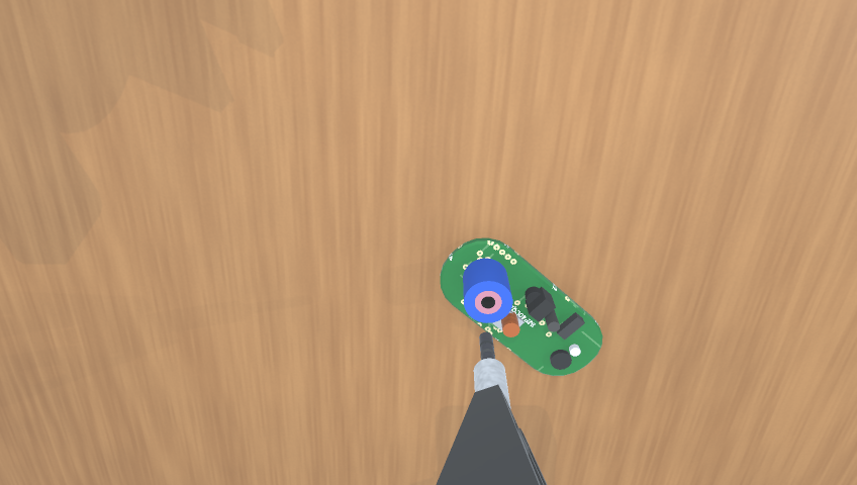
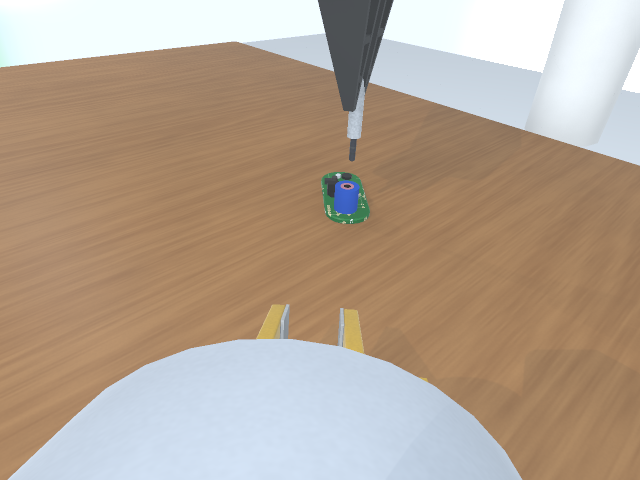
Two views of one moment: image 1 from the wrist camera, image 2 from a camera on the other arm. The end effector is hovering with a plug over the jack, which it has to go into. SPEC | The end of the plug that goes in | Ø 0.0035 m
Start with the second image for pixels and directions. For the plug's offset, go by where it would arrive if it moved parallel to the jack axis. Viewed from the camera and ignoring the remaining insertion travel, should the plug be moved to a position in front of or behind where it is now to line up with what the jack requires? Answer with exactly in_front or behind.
behind
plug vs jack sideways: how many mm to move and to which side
1.4 mm, left
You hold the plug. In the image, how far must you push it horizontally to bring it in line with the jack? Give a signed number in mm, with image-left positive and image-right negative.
+1.4 mm
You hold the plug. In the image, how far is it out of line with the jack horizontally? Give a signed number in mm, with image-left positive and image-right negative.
-1.4 mm
